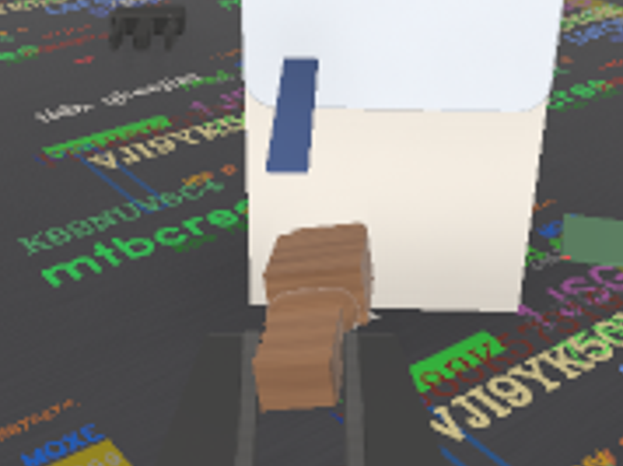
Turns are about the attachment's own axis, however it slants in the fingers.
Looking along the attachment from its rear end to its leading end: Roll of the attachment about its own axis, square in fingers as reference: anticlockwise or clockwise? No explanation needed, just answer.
Anticlockwise
